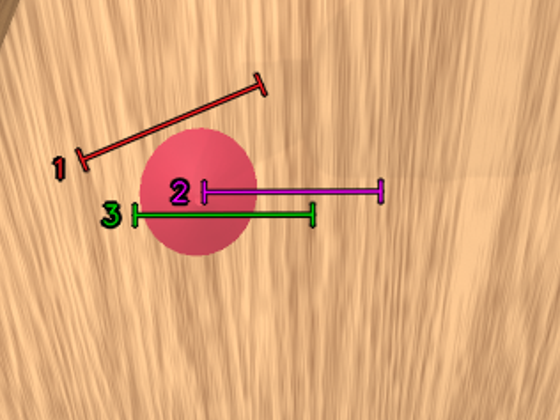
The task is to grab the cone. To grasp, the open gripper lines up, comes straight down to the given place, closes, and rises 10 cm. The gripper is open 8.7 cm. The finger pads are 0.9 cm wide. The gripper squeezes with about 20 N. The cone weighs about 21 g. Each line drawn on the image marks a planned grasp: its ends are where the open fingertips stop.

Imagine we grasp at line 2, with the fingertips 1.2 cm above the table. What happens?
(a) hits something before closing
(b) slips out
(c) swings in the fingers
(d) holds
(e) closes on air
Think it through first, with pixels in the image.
Open fingertips: [204, 192] and [380, 191]
Way in: a finger hits the cone at [203, 203].
Answer: a
